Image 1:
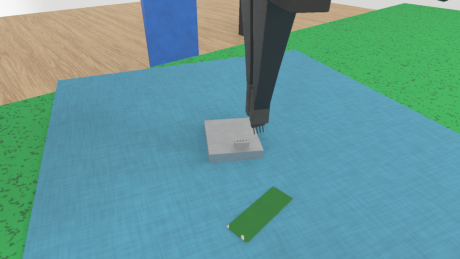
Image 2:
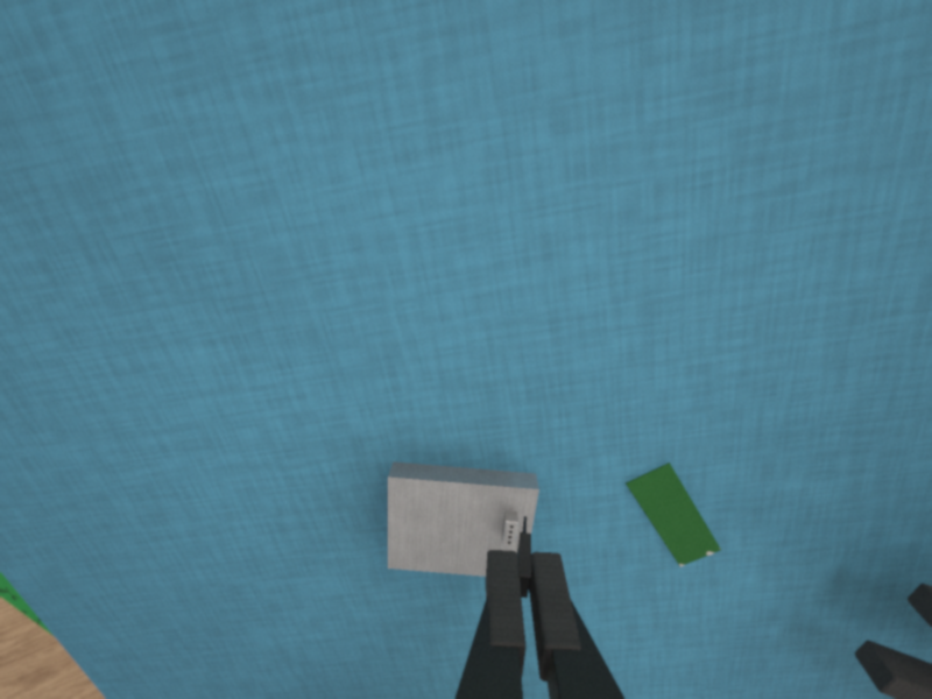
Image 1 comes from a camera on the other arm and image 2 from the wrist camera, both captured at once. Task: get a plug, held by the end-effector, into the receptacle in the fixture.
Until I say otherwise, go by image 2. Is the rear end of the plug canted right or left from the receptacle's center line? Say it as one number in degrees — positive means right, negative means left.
-7

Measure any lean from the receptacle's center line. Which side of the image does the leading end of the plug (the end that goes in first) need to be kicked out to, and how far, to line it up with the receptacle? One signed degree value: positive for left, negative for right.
7°

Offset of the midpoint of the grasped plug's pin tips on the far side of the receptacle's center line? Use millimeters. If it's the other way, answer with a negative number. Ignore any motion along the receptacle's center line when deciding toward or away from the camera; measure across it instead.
-12.9

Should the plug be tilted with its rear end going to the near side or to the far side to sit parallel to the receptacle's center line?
near side

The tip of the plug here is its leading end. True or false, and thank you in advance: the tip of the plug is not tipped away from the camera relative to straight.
True

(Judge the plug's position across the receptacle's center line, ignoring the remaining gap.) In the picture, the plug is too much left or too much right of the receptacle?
Too much right

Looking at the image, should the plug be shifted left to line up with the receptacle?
Yes

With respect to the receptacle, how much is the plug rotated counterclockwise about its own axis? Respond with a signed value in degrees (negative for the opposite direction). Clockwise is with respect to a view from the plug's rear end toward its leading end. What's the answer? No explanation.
3
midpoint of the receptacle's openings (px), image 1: (241, 140)
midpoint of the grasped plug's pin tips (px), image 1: (258, 133)
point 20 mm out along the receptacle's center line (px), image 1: (242, 120)
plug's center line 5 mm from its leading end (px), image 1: (258, 127)
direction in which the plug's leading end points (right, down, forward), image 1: [0.16, 0.87, 0.47]
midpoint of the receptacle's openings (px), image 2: (510, 535)
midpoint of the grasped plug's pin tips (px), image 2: (524, 524)
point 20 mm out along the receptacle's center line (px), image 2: (514, 585)
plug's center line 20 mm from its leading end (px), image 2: (522, 585)
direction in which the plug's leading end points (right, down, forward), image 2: [0.14, -0.51, 0.85]
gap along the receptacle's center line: 8.3 mm
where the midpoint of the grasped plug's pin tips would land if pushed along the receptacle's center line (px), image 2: (521, 506)
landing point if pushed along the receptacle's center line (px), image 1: (258, 141)

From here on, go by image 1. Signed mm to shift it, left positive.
13.8 mm

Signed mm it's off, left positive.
-13.8 mm
